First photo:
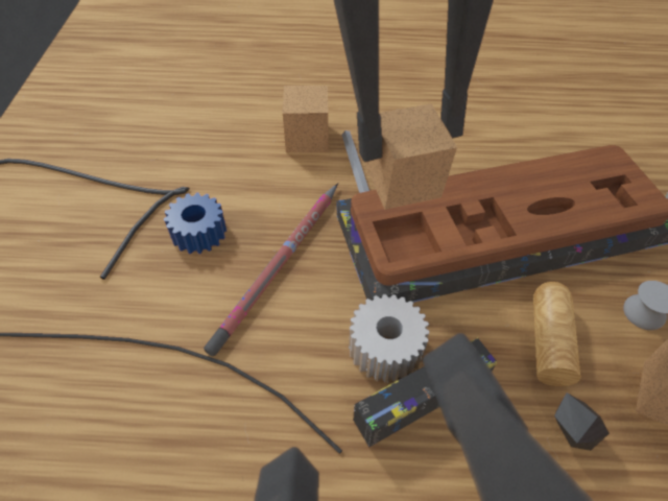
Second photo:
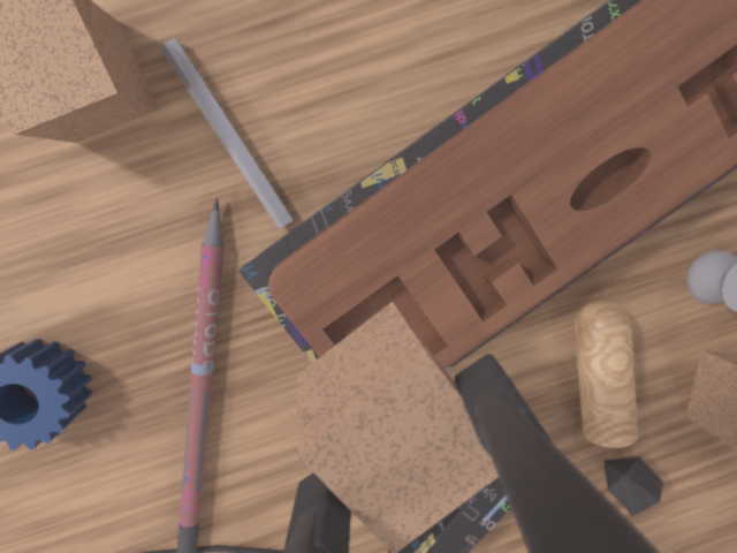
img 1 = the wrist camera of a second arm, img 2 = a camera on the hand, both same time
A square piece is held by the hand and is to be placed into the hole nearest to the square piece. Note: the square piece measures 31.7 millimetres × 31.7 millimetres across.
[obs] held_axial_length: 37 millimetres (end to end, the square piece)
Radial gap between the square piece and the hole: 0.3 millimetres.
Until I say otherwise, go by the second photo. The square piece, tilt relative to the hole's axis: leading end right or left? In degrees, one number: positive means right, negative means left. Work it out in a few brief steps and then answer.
Leading end at (379,380)
30 mm back along its center line: (403,442)
If it were straight, that would be at (396,437)
The difference has a component of 5.4 px right
At about 4.71 px/mm, that's 5.4 / 4.71 = 1.1 mm
Its tail end leans asin(1.1 / 30) = 2° that way, so its leading end points left
Final answer: -2

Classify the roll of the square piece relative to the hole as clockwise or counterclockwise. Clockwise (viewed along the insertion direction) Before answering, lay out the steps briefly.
Across its leading end, its midline runs from (333,415) to (426,345)
Matched to the hole, that would run from (332,414) to (427,346)
So it's rolled about 2° counterclockwise
Final answer: counterclockwise

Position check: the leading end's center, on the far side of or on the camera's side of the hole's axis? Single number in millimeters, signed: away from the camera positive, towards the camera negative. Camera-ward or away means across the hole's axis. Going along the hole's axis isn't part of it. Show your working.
The second photo: leading end at (379,380), hole at (386,337)
The first photo: leading end at (402,181), hole at (406,236)
Let g be the gap along the axis, d the offset away from the second photo's camera, and s the offset to the right in the second photo
s ≈ -6.2 mm
In the second photo it looks 10.0 mm out along the axis: 0.34 g + 0.94 d + 0.05 s = 10.0
In the first photo it looks 28.7 mm out along the axis: 0.64 g - 0.75 d + 0.14 s = 28.7
Solving: g = 41.5 mm, d = -4.0 mm
Final answer: -4.0

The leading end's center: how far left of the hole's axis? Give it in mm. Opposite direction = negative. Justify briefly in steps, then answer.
Leading end at (379,380), hole at (386,337)
Gap along the axis ≈ 41.1 mm
Pushed straight in, it lands at (366,333)
Its miss has a component of 17.5 px left
Scale that way ≈ 2.82 px/mm
Offset = 17.5 / 2.82 = 6.2 mm
Final answer: 6.2

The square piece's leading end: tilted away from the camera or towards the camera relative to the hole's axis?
towards

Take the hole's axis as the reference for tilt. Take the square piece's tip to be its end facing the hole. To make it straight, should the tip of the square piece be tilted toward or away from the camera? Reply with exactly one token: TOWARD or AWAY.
AWAY
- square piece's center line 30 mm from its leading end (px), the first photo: (411,140)
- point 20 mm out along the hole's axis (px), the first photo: (410,213)
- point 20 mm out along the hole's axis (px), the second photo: (394,358)
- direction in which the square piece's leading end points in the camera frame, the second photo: [-0.15, -0.25, 0.96]
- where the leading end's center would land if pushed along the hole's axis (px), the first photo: (395,230)

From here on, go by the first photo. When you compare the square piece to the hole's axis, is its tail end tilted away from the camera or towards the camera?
towards
